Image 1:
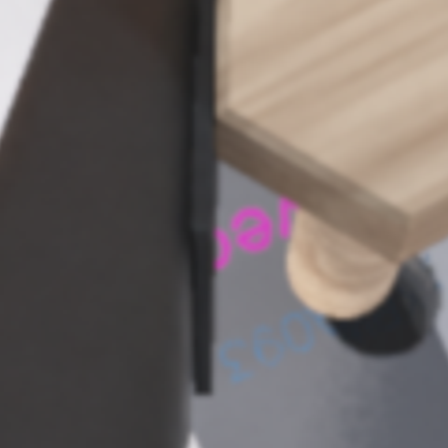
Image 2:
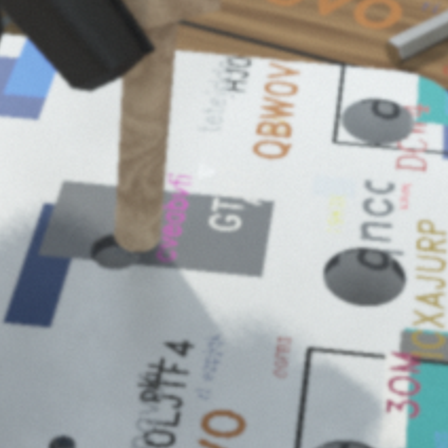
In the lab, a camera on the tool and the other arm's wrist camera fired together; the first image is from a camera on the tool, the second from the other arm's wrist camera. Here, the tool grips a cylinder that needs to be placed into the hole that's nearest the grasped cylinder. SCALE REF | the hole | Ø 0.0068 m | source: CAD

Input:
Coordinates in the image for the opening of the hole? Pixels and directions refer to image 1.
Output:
(381, 299)
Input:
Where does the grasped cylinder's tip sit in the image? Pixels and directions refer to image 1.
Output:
(340, 266)
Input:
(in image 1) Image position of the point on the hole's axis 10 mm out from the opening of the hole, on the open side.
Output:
(386, 285)
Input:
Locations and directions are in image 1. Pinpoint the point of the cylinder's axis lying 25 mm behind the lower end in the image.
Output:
(368, 168)
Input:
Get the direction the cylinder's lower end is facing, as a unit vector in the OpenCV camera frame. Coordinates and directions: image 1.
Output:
[0.02, 0.16, 0.99]
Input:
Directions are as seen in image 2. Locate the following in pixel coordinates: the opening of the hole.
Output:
(116, 251)
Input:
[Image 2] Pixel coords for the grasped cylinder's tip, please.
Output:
(137, 238)
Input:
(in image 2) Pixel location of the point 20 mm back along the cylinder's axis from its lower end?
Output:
(143, 135)
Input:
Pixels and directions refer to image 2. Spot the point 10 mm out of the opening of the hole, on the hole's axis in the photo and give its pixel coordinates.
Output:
(113, 197)
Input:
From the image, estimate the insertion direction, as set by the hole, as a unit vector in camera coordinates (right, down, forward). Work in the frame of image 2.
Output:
[-0.03, 0.76, 0.65]
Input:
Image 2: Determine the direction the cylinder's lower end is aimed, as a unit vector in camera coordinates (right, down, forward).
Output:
[-0.10, 0.70, 0.71]
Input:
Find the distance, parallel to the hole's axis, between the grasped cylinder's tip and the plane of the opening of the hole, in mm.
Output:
1 mm
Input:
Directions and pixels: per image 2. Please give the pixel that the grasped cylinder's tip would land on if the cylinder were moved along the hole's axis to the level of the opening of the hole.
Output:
(137, 245)
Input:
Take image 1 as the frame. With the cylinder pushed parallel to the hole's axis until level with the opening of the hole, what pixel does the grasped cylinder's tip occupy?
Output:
(340, 268)
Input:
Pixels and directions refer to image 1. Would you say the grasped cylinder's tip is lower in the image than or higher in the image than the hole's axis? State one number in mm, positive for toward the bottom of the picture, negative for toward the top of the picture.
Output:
-2
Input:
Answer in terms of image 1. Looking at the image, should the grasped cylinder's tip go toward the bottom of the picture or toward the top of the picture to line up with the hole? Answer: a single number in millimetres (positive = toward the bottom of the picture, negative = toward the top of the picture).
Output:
+2
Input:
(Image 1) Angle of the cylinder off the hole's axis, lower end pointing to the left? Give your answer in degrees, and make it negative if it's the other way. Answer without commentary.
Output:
+2
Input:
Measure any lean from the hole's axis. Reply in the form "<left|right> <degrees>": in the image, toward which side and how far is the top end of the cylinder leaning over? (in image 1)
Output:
right 2
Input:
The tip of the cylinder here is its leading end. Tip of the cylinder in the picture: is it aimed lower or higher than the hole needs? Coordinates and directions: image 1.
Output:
lower
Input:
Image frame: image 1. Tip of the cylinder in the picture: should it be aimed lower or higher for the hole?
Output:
higher
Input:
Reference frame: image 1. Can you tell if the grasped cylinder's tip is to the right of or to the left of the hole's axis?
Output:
left
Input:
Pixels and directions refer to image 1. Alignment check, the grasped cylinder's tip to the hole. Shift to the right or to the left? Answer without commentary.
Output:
right
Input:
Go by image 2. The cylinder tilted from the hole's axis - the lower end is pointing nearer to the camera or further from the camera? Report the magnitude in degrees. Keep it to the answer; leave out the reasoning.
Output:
6° further
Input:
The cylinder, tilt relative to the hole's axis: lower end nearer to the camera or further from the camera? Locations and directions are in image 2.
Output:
further
